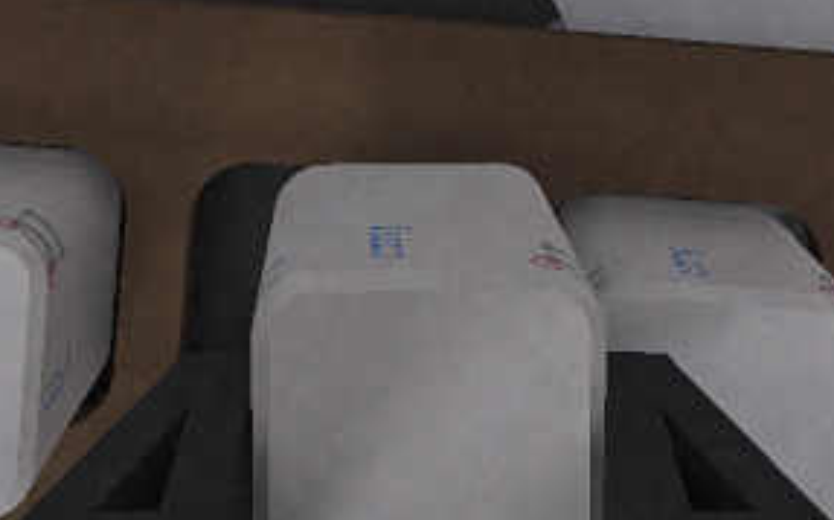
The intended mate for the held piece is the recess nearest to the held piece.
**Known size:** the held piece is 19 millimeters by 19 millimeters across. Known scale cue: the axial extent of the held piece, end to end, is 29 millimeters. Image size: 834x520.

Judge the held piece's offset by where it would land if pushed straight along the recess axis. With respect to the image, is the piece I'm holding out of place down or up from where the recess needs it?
up
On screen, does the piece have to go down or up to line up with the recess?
Down
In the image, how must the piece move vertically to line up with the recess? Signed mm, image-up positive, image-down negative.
-3.7 mm
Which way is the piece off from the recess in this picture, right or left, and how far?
Right, 6.5 mm
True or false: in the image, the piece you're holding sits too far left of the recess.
False
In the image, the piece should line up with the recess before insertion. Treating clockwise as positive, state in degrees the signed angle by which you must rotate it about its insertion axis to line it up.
+5°
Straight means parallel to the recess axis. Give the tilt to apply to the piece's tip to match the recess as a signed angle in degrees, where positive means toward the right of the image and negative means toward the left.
+2°
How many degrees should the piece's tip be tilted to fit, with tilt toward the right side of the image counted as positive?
2°
